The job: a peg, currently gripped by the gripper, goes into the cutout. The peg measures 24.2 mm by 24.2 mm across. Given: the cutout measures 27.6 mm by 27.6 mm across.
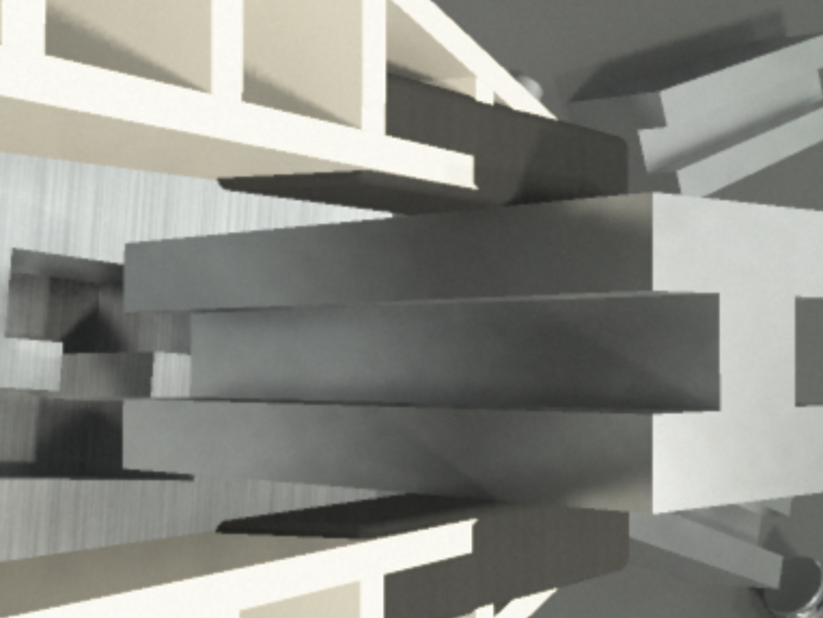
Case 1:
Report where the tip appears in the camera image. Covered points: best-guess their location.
(229, 354)
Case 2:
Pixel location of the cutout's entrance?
(108, 370)
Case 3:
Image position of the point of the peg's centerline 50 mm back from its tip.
(519, 353)
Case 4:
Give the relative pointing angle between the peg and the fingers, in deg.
72.1°
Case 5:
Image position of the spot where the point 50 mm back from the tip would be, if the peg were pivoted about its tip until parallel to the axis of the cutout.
(576, 346)
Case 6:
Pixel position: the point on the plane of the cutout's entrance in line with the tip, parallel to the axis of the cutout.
(63, 358)
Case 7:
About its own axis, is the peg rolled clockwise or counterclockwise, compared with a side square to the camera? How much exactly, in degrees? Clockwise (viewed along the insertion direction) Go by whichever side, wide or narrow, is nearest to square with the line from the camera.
0.0°
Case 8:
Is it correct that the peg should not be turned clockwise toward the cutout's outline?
No
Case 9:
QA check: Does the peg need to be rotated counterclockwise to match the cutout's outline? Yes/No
No
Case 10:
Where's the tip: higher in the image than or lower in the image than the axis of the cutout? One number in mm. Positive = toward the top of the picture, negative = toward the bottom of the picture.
1.6
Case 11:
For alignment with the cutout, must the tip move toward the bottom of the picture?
Yes
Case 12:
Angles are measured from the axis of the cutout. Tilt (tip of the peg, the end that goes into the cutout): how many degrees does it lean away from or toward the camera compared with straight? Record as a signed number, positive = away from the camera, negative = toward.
8.8°
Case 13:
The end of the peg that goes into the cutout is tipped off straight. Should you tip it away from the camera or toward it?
toward
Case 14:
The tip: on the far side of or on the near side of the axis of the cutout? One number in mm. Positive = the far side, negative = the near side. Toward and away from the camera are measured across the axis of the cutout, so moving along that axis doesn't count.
-6.0
